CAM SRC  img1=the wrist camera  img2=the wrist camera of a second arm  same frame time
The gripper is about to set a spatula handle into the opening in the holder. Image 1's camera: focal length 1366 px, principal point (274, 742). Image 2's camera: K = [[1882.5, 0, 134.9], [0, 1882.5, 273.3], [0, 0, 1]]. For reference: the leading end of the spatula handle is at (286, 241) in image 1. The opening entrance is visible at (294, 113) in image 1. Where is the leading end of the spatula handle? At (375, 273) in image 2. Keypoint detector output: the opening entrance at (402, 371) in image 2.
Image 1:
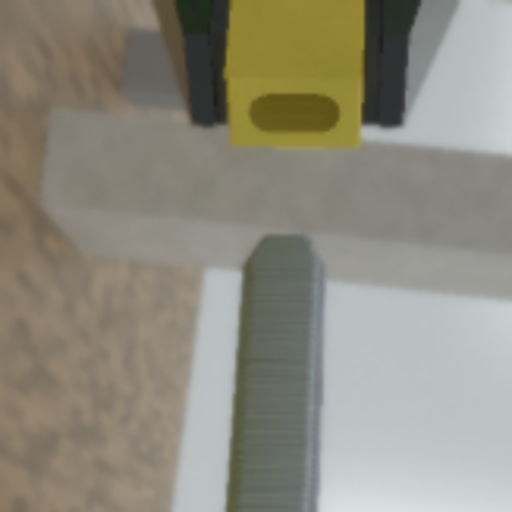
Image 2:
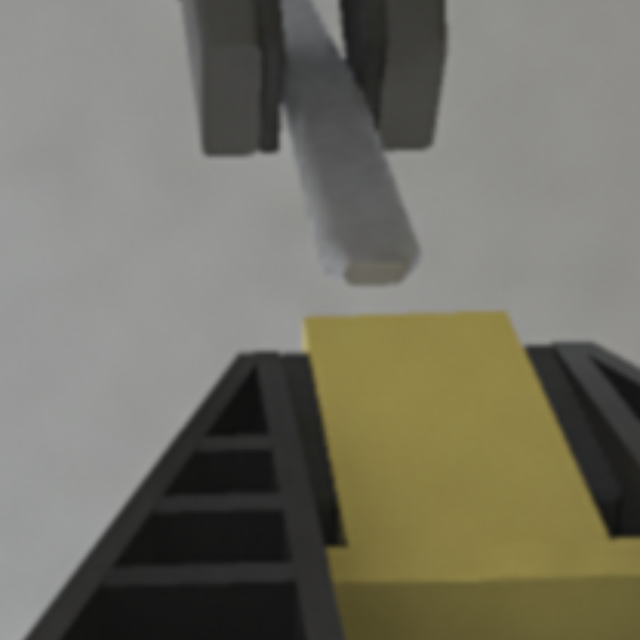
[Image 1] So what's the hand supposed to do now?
It's lined up and straight, so push it straight in.
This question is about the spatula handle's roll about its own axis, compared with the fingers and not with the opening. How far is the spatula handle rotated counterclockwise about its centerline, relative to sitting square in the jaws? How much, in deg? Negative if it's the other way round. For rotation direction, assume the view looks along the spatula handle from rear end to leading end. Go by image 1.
0
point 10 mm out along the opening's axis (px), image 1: (290, 178)
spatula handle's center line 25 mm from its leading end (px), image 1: (276, 431)
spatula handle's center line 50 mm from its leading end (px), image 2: (322, 99)
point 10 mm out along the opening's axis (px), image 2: (386, 317)
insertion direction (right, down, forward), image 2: [0.00, 0.38, -0.93]
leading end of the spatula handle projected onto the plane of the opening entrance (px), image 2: (404, 370)
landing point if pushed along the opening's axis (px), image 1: (292, 113)
